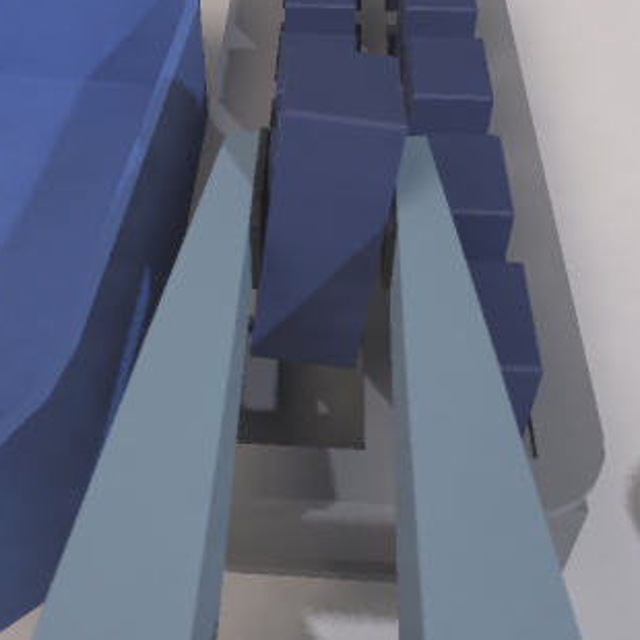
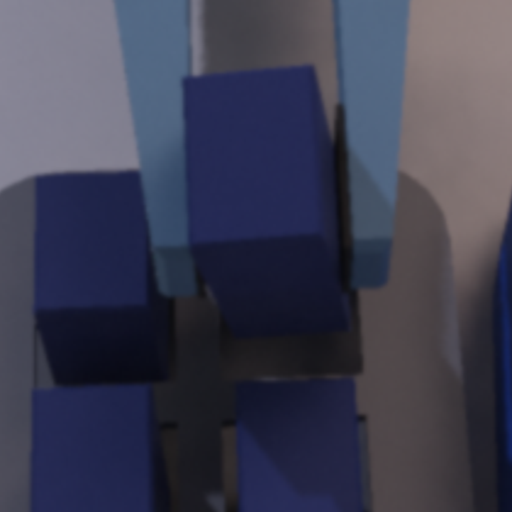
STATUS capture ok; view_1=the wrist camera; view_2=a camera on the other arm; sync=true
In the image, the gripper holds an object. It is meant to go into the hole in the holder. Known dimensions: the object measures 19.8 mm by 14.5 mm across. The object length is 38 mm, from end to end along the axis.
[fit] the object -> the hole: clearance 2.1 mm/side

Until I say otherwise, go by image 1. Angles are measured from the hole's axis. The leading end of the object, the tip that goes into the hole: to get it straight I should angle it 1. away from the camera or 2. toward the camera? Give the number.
1

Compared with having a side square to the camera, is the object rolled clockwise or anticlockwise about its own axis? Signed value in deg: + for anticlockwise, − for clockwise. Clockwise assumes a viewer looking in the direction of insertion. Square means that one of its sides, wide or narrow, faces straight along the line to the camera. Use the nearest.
+5

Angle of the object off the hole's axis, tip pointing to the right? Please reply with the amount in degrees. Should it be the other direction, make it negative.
-7

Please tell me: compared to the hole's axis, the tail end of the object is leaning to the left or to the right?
right

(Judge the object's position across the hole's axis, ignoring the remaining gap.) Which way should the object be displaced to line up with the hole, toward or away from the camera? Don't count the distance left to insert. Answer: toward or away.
toward

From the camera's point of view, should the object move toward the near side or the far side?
Toward the near side.
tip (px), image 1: (303, 318)
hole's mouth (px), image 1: (302, 378)
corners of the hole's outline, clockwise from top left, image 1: (248, 315), (363, 320), (364, 450), (234, 443)
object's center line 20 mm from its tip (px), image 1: (323, 204)
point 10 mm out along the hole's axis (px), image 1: (303, 336)
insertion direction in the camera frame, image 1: [0.01, 0.73, 0.68]
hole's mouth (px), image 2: (288, 294)
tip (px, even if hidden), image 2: (289, 261)
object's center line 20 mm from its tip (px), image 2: (271, 210)
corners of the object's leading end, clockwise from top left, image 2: (233, 195), (338, 186), (346, 328), (240, 336)
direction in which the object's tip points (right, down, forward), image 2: [0.13, 0.23, 0.96]
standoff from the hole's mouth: 12.4 mm
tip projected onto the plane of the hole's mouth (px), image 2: (289, 304)
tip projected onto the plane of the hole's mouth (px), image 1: (302, 370)
